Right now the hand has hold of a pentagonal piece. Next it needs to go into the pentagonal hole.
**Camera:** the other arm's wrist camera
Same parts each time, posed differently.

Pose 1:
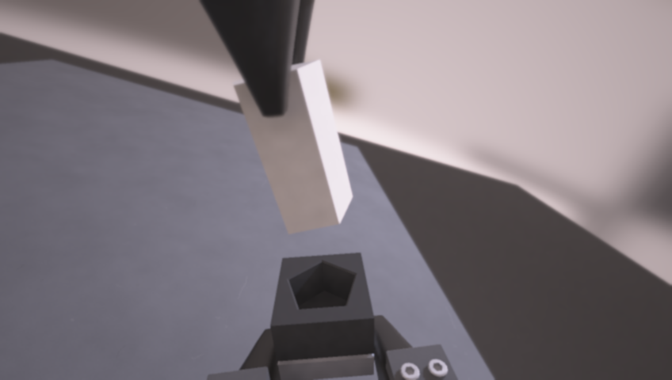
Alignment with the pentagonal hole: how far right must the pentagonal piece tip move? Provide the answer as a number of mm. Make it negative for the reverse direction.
0.0
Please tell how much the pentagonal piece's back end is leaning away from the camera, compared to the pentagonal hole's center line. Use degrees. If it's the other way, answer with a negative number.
-1
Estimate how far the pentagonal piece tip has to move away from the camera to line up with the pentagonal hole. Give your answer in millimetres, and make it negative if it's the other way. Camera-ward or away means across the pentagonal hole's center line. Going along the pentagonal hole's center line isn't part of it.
0.1
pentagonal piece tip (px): (315, 210)
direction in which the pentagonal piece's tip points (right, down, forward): [0.23, 0.87, 0.45]
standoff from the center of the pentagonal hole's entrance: 30.5 mm

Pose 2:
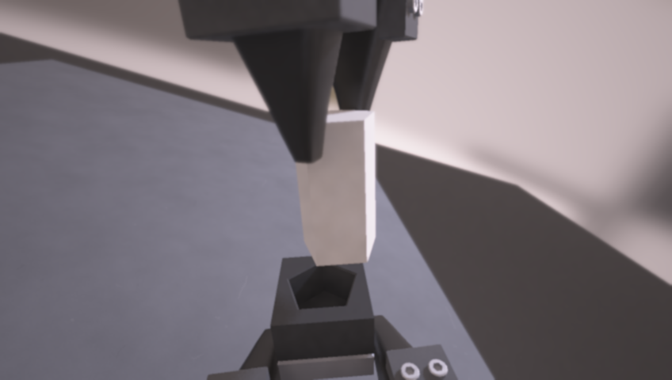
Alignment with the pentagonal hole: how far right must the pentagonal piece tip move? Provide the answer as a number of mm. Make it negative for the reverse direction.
-7.3
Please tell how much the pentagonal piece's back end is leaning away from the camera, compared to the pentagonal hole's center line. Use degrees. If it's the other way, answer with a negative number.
3
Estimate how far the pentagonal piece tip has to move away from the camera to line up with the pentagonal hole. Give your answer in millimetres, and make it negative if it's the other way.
1.8
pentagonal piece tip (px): (340, 245)
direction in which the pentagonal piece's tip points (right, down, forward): [0.05, 0.93, 0.38]
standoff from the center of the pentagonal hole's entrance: 17.5 mm

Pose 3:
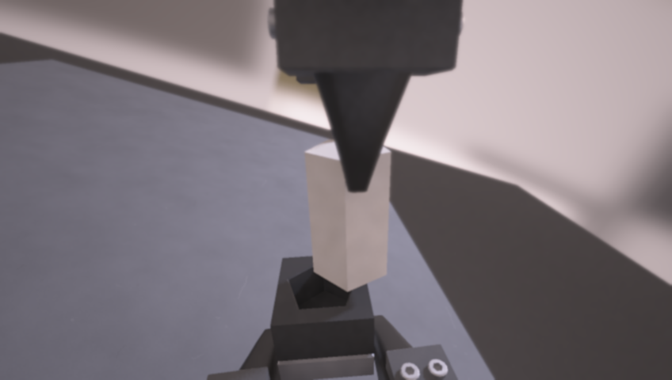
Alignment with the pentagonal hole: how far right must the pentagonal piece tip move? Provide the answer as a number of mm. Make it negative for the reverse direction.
-10.6
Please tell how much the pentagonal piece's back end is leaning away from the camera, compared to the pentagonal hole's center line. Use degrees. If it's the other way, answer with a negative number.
2
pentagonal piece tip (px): (350, 265)
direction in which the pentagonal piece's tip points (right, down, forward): [0.04, 0.92, 0.39]
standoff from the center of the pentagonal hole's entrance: 7.6 mm

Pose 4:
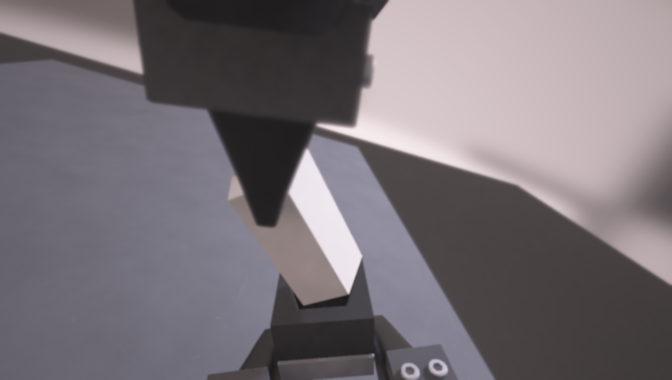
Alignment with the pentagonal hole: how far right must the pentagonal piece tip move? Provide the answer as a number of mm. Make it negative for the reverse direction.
-2.4
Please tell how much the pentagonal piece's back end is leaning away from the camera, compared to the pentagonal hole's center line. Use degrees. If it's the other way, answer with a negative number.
-4
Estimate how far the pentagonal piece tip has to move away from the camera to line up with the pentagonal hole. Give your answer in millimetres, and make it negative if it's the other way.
4.8
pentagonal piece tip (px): (328, 273)
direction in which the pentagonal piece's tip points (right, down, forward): [0.39, 0.79, 0.47]
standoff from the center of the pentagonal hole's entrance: 8.3 mm

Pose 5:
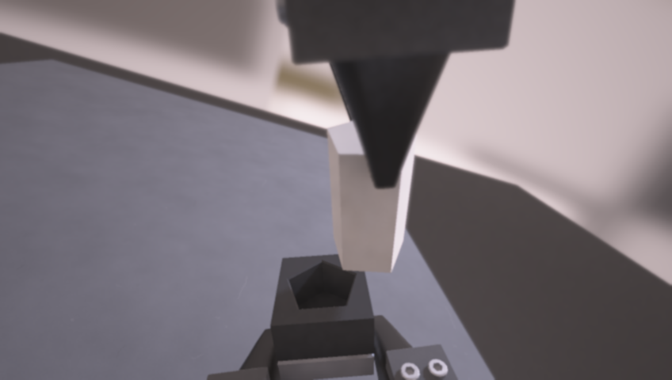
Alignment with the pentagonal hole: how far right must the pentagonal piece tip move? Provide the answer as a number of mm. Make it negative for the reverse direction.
-16.8
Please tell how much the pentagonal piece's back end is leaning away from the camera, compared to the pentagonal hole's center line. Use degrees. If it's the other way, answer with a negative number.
-11
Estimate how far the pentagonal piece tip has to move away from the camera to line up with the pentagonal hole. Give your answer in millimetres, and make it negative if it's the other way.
-1.4
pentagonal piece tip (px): (367, 247)
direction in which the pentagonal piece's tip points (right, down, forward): [0.04, 0.81, 0.59]
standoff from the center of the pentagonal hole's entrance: 14.2 mm

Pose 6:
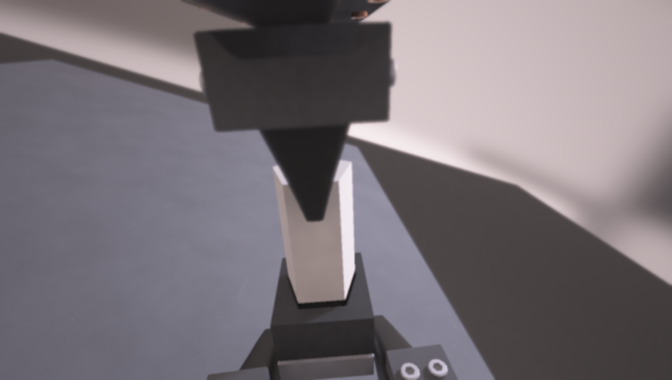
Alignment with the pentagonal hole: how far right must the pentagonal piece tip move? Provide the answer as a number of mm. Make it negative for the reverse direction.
0.0
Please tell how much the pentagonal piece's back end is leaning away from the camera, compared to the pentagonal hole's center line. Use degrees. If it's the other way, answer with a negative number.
0
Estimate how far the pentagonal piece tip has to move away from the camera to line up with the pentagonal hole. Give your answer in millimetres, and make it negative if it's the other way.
0.0
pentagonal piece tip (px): (321, 279)
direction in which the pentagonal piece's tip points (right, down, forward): [0.05, 0.91, 0.42]
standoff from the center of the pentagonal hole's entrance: 2.1 mm

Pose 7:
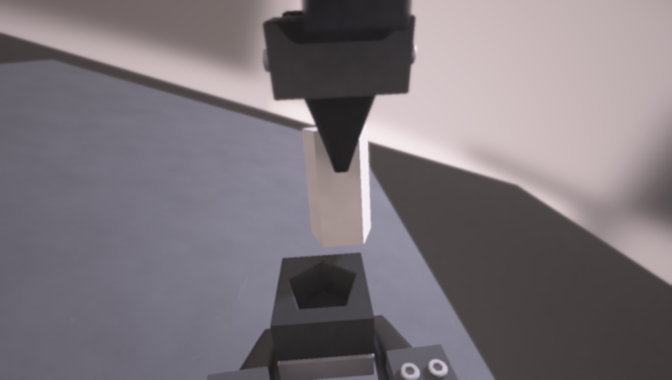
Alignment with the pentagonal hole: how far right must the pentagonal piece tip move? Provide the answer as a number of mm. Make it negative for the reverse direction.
-8.8
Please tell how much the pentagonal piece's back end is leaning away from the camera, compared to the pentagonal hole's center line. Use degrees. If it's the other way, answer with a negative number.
9
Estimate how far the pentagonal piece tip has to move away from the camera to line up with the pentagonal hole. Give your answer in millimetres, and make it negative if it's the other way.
-17.9
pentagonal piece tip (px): (341, 233)
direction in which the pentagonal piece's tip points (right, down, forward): [0.06, 0.96, 0.27]
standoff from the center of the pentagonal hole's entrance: 9.1 mm

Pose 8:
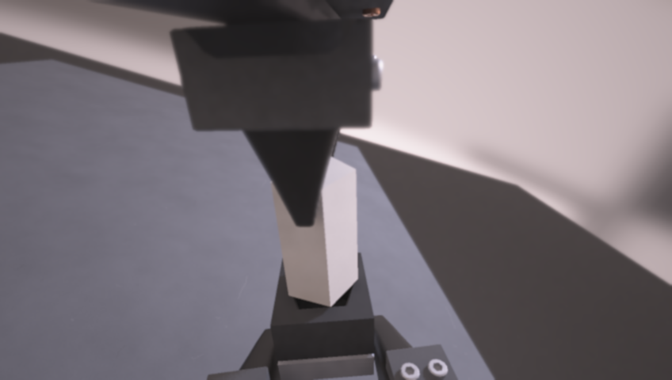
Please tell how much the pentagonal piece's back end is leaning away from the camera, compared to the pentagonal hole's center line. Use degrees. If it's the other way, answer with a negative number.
-2
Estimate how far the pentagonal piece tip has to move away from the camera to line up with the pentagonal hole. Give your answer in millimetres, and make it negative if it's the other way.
0.2
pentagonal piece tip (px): (321, 279)
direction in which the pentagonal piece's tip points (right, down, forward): [0.05, 0.89, 0.46]
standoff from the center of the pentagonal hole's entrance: 2.4 mm
